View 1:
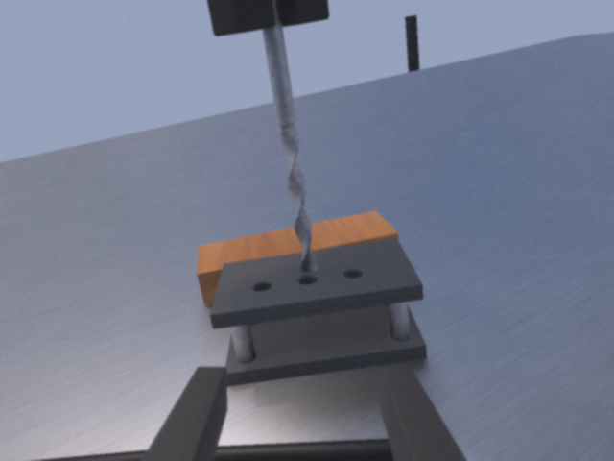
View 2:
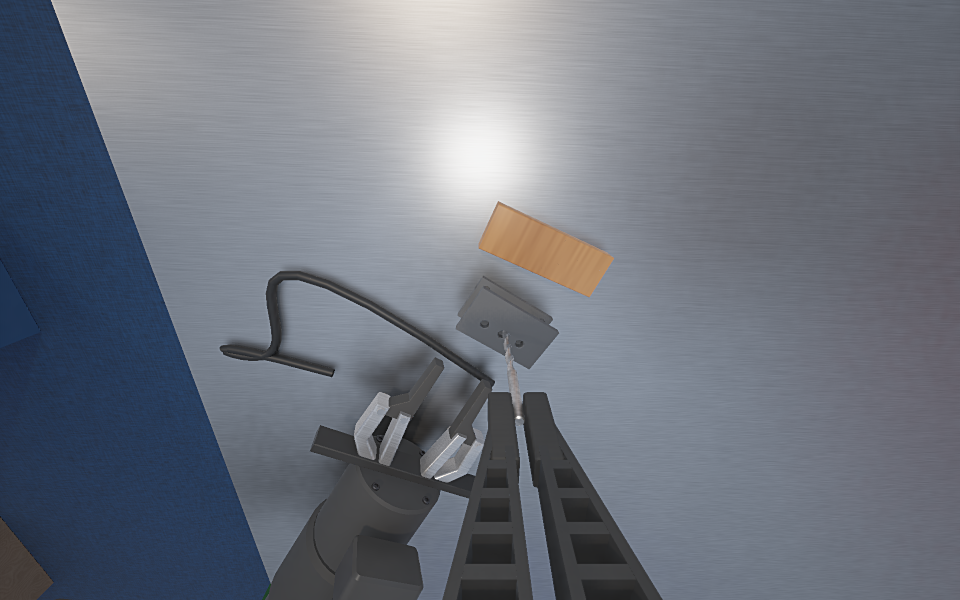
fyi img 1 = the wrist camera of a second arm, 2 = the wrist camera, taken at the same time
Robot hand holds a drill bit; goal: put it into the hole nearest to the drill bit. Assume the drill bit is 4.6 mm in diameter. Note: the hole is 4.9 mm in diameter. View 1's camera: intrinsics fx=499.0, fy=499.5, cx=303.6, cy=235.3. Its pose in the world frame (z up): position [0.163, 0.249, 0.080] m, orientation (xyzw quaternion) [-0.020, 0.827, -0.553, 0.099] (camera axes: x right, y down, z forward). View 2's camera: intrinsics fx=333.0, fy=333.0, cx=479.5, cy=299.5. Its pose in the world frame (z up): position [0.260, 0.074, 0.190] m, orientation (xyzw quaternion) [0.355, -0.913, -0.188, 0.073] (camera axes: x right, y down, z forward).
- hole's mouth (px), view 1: (308, 279)
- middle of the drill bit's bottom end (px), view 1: (309, 270)
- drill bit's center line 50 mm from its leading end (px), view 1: (279, 74)
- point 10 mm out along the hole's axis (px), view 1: (302, 244)
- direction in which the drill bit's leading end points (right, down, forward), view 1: [0.14, 0.92, 0.37]
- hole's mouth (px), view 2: (502, 334)
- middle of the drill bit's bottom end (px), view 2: (506, 332)
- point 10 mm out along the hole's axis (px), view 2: (503, 343)
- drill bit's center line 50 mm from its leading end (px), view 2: (514, 389)
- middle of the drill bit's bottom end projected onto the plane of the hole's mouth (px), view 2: (505, 331)
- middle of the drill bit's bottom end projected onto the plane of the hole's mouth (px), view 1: (310, 274)

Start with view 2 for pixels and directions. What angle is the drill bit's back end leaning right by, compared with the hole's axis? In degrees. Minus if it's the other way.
0

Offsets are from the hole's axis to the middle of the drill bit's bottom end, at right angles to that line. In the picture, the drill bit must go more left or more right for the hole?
More left

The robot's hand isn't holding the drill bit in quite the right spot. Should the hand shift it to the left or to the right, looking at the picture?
It should shift it to the left.

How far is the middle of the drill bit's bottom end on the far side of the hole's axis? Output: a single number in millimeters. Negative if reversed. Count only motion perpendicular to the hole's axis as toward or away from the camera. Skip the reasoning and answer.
-2

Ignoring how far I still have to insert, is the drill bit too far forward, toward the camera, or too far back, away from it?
It's too far forward.
